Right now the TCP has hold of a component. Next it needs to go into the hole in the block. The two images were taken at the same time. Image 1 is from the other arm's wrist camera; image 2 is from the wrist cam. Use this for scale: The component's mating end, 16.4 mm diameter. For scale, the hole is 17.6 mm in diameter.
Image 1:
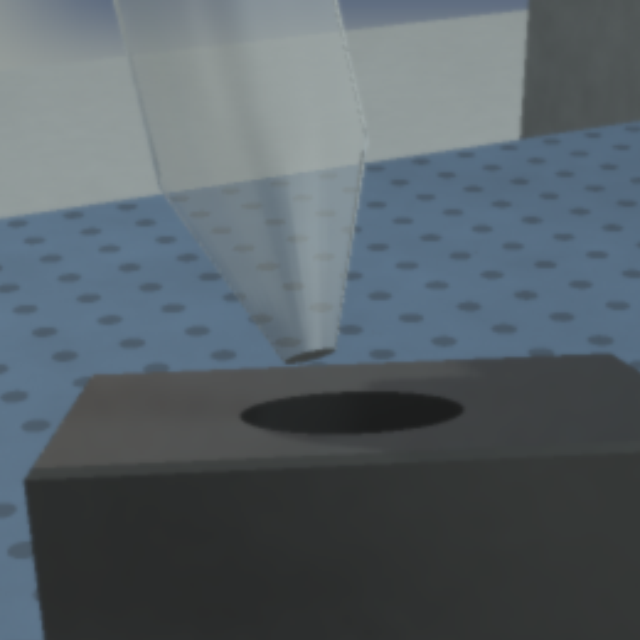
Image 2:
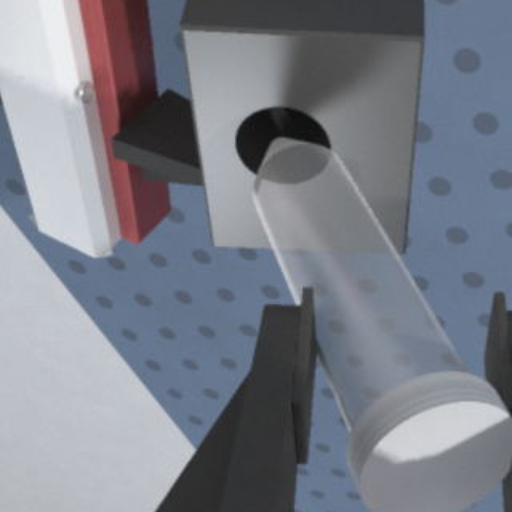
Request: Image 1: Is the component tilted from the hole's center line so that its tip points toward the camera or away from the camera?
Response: toward
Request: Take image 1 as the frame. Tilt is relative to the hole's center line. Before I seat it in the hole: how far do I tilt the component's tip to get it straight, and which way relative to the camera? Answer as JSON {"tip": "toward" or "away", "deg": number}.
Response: {"tip": "away", "deg": 19}
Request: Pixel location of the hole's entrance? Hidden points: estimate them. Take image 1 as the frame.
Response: (351, 411)
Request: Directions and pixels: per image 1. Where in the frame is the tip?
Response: (309, 356)
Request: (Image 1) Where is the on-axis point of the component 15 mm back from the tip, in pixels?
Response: (263, 160)
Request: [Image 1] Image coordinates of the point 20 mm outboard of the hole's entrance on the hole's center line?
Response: (343, 132)
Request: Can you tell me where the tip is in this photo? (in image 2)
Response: (280, 148)
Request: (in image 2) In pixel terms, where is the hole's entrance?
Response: (283, 147)
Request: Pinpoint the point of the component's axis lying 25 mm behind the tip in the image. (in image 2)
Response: (317, 221)
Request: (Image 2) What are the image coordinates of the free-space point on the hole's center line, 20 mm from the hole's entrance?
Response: (273, 222)
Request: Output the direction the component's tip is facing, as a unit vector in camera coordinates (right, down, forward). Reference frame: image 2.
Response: [-0.31, -0.63, 0.71]
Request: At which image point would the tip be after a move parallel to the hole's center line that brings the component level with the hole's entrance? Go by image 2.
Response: (283, 133)
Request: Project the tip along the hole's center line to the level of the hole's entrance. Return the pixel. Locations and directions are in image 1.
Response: (311, 412)
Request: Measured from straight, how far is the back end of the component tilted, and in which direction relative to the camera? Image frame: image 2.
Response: 14°, toward the camera
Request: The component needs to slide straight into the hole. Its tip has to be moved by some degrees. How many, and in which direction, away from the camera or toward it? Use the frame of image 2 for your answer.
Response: 14 degrees, toward the camera.
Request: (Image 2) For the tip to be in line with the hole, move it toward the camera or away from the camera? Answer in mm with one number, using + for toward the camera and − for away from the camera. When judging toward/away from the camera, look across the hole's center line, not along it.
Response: -3
